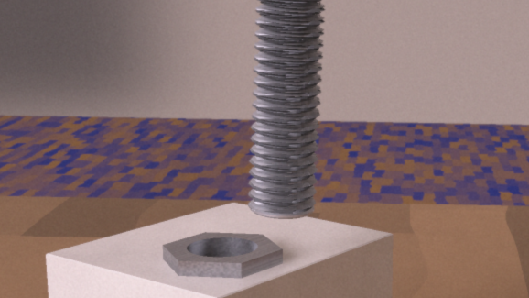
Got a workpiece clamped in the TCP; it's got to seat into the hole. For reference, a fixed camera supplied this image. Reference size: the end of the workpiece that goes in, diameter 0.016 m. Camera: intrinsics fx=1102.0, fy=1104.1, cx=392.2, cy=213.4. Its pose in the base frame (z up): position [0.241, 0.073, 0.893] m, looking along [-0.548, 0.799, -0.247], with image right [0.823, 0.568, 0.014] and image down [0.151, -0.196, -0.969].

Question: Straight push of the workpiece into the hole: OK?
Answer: Not yet. Swing the workpiece's top 3° left and 4° to the far side, pivoting on its tip. Move the workpiece 1.4 cm left and 1.2 cm to the far side. Then push it straight in.
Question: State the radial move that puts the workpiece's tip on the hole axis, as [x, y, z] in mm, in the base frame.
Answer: [-18.7, -0.6, 0.0]
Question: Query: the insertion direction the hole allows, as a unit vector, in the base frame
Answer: [0.00, 0.00, -1.00]
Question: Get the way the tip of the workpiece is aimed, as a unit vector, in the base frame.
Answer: [-0.08, 0.01, -1.00]
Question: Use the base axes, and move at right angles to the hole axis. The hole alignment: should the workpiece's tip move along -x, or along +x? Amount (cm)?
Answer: -x, 1.9 cm
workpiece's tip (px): [281, 209]
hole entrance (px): [222, 247]
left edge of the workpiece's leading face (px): [250, 208]
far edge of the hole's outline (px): [223, 237]
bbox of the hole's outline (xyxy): [186, 237, 257, 257]
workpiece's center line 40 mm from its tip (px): [289, 39]
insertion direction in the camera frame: [-0.01, 0.97, 0.25]
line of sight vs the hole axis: 74°
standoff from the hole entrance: 1.2 cm
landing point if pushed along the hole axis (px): [282, 259]
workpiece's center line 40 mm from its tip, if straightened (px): [279, 37]
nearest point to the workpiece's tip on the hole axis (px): [221, 198]
